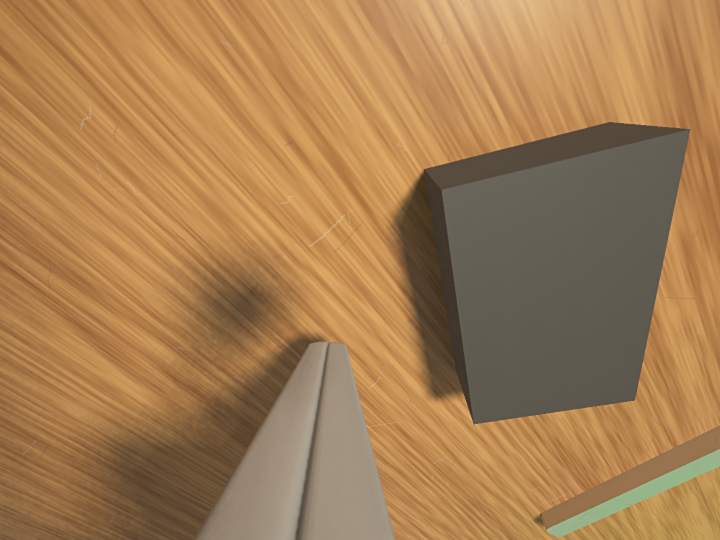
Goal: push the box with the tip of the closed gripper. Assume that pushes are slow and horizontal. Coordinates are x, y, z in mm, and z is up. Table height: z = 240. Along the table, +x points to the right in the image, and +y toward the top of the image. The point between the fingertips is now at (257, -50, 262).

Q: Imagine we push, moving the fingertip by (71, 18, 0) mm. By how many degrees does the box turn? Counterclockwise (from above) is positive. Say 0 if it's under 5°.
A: 0

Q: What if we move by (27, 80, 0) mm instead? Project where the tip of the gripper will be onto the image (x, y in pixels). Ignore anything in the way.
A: (431, 66)

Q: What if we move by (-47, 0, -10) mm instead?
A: (203, 327)

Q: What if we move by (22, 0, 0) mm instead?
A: (393, 347)

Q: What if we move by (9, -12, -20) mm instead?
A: (357, 337)

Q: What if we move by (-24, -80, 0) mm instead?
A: (283, 481)
